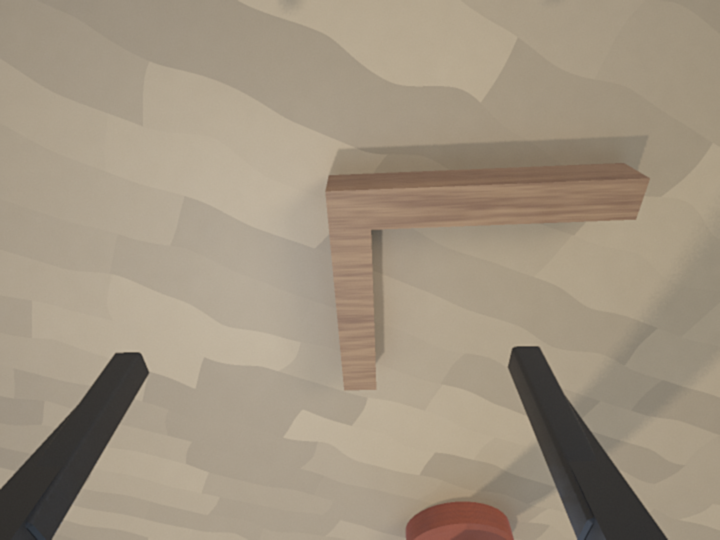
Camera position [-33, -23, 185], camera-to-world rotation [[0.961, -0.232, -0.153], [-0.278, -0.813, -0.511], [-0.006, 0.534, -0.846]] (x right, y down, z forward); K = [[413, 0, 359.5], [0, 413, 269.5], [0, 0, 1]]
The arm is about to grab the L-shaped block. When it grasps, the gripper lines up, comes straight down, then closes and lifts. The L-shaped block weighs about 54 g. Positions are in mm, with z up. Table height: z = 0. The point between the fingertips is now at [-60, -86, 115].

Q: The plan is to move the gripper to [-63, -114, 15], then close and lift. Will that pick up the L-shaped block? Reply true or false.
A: true

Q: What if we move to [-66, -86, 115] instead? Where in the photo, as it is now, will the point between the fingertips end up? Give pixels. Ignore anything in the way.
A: [302, 363]

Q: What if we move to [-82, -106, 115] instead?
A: [269, 428]

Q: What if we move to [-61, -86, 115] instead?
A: [323, 360]

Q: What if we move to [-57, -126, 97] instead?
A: [380, 405]

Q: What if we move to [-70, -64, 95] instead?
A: [265, 246]

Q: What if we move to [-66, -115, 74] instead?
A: [343, 337]

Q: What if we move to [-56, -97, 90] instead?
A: [356, 320]
